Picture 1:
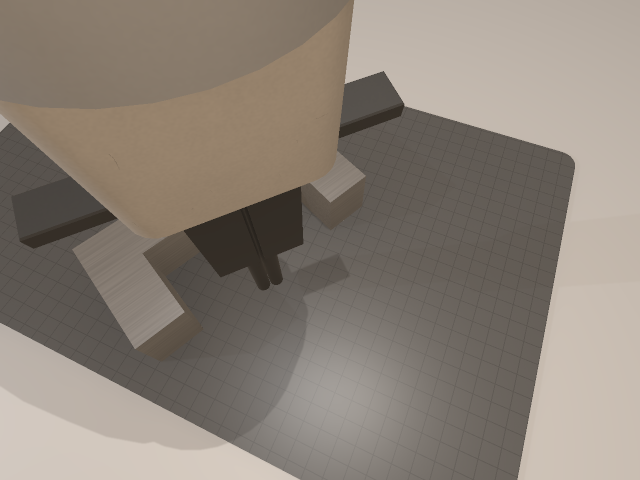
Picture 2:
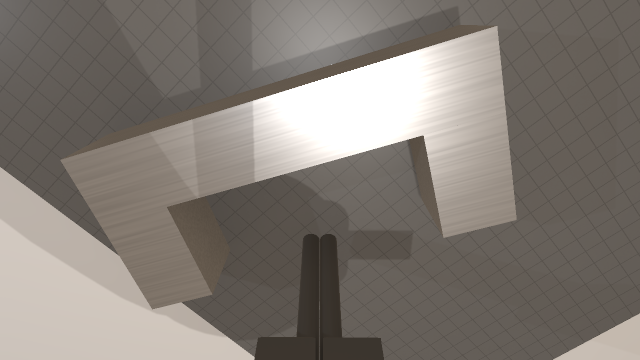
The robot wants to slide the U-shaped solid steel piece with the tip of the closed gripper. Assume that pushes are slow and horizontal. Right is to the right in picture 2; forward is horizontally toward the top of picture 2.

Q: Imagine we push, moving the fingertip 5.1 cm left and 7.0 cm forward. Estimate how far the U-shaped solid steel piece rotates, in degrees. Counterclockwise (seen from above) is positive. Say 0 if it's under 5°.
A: -27

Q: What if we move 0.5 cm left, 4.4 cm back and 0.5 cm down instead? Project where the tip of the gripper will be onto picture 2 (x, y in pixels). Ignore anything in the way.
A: (308, 316)
